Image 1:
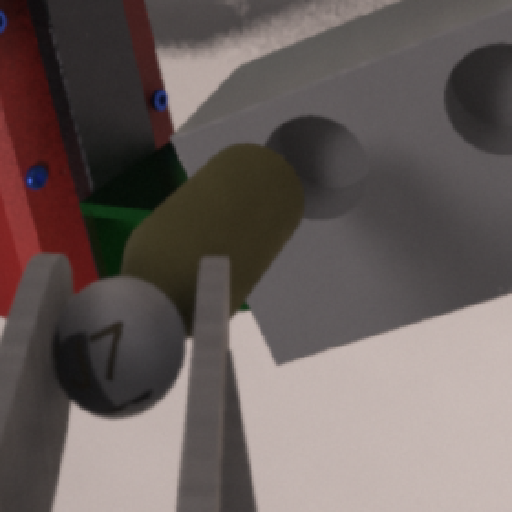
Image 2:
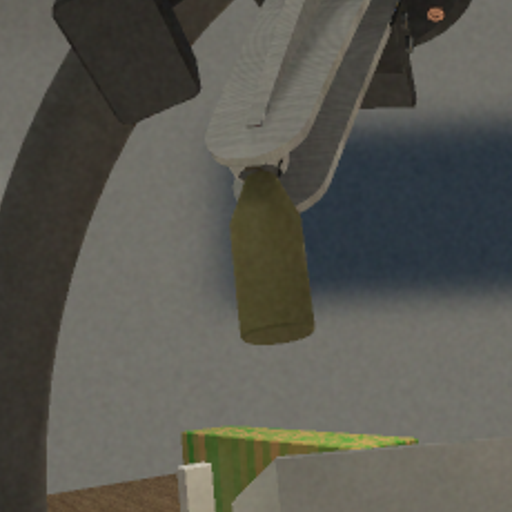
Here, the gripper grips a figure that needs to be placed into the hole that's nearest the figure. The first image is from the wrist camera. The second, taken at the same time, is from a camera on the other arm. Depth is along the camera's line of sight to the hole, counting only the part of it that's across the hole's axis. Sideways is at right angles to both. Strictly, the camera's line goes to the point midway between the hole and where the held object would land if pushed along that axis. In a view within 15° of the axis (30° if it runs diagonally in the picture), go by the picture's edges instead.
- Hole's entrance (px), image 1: [314, 168]
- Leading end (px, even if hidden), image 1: [253, 194]
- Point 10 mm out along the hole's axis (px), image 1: [300, 195]
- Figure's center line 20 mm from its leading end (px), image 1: [188, 267]
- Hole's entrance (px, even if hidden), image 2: [326, 466]
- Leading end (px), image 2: [278, 336]
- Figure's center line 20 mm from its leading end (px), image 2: [266, 230]
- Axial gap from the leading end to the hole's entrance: 0.023 m
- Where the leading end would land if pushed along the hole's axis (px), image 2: [292, 468]
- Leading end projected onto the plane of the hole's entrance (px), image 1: [292, 131]

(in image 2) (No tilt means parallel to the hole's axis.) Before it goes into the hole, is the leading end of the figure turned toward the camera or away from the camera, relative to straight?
away

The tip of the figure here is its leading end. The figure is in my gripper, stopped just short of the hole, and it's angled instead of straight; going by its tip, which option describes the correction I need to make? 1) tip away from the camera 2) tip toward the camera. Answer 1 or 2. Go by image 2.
2

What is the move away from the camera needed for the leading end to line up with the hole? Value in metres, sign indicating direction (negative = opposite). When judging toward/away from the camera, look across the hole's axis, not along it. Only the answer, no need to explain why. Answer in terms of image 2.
0.002

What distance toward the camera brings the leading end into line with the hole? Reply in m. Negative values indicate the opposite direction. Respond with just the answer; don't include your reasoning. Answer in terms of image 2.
-0.002

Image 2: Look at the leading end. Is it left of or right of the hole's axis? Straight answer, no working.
Left

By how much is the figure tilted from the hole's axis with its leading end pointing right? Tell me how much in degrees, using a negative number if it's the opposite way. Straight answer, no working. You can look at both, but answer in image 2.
1
